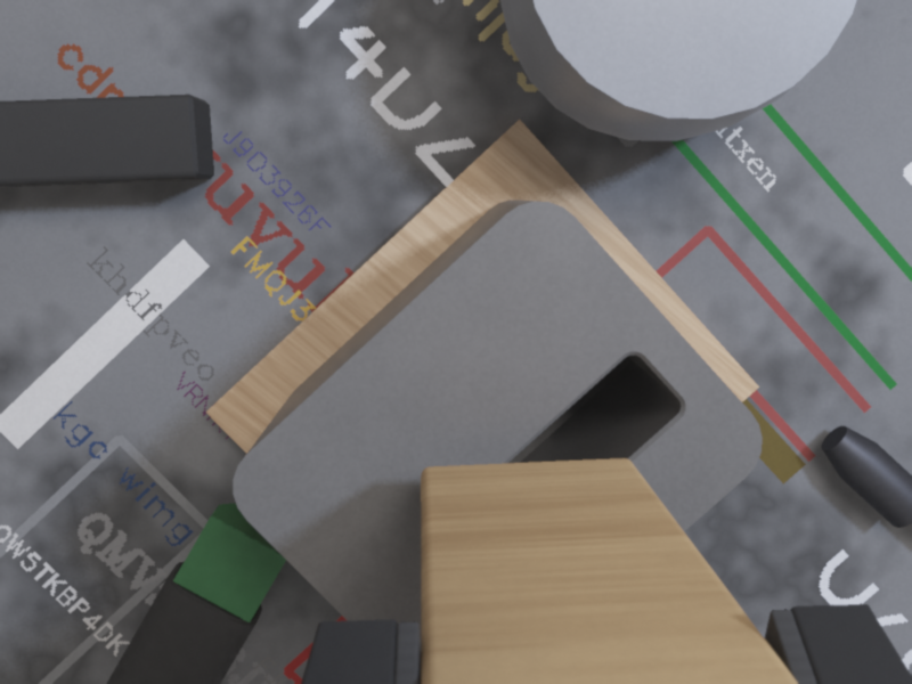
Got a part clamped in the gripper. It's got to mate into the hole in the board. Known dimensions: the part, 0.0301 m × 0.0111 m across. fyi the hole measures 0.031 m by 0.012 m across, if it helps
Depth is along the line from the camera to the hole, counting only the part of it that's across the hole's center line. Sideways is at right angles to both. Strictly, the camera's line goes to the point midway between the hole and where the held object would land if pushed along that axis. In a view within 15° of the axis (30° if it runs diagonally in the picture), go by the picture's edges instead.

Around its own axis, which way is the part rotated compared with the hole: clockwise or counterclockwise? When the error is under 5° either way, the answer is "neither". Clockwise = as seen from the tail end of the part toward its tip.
clockwise
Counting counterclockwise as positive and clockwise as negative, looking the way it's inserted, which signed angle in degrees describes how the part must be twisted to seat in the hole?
41°
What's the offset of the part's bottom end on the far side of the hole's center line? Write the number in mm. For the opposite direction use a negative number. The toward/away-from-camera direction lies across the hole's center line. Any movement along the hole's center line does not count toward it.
1
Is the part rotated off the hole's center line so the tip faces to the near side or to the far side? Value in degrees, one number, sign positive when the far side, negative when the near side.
-1
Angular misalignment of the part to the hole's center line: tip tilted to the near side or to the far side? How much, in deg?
near side, 1°
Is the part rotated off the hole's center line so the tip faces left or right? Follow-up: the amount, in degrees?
left, 1°
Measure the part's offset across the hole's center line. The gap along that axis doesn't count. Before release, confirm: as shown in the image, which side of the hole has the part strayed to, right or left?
Left
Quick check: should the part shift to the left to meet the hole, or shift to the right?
It should shift to the right.
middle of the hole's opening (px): (583, 448)
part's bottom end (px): (528, 500)
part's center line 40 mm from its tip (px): (568, 620)
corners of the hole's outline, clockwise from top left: (481, 488), (634, 350), (686, 408), (534, 543)
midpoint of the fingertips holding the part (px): (590, 662)
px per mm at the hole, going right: 6.6
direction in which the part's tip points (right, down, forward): [-0.04, -0.15, 0.99]
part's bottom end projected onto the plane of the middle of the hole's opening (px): (522, 480)
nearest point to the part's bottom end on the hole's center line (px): (593, 465)
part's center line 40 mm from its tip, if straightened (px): (561, 615)
